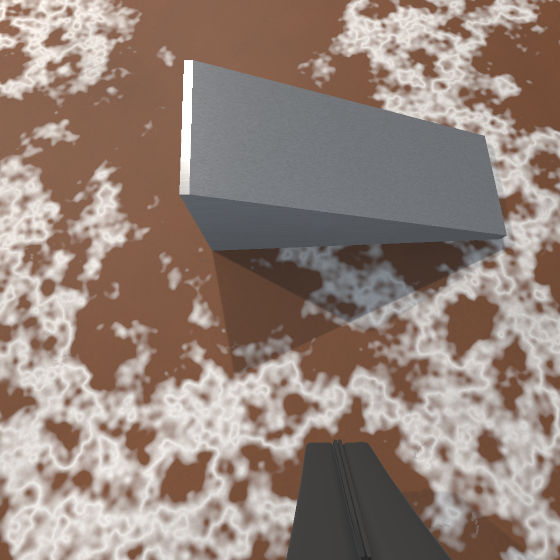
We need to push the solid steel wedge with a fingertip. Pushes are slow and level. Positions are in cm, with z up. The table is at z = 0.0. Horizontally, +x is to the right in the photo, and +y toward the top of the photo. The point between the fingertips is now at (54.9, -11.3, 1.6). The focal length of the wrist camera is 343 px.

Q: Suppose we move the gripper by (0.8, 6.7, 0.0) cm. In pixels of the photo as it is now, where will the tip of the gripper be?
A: (355, 183)

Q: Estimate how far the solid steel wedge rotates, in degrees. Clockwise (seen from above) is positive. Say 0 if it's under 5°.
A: -15
